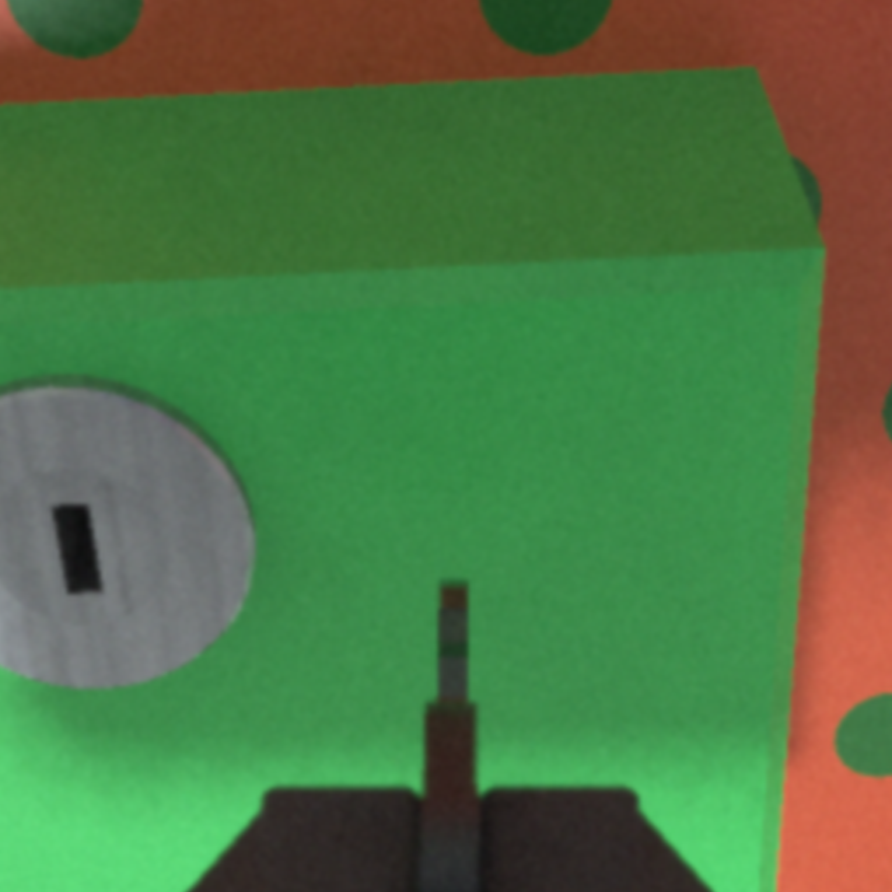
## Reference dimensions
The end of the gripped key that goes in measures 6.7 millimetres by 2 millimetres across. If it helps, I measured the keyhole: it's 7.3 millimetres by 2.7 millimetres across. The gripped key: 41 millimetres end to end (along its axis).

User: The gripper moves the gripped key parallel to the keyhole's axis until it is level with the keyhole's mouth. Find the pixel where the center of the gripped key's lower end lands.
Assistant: (452, 555)
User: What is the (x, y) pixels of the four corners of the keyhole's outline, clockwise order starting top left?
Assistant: (50, 504), (89, 502), (104, 592), (66, 594)
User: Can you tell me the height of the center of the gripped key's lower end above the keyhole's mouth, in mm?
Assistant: 5 mm
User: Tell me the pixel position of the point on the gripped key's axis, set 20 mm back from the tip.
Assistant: (451, 765)
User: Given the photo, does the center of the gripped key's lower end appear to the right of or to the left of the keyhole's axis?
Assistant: Right
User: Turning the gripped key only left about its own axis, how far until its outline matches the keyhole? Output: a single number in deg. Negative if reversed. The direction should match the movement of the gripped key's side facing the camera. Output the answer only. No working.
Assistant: 2
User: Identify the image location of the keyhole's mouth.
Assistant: (77, 549)
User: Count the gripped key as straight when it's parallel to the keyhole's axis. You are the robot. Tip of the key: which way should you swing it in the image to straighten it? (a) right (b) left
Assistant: b
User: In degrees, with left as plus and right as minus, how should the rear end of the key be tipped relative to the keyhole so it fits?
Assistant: -2°
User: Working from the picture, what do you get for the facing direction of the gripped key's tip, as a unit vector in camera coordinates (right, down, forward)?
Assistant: [0.01, -0.63, 0.77]
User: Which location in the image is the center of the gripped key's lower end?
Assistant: (454, 591)
